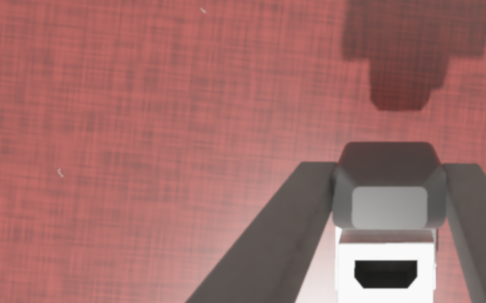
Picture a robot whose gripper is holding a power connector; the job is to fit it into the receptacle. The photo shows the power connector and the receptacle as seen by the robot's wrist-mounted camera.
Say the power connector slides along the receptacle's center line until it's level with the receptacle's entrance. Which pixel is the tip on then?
(388, 153)
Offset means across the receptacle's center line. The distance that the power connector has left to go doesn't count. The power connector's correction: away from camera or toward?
Away from the camera.
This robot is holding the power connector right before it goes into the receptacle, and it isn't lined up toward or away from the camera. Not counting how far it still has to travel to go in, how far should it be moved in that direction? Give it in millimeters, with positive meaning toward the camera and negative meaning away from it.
-42 mm
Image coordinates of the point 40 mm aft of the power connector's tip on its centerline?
(389, 206)
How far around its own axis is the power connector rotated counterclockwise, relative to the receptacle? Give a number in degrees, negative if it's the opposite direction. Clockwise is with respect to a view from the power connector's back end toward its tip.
0
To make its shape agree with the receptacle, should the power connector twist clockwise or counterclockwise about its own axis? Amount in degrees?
0 degrees
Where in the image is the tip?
(388, 156)
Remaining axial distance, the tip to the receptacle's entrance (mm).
4 mm
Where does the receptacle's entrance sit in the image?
(385, 274)
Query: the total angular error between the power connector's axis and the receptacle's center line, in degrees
0 degrees
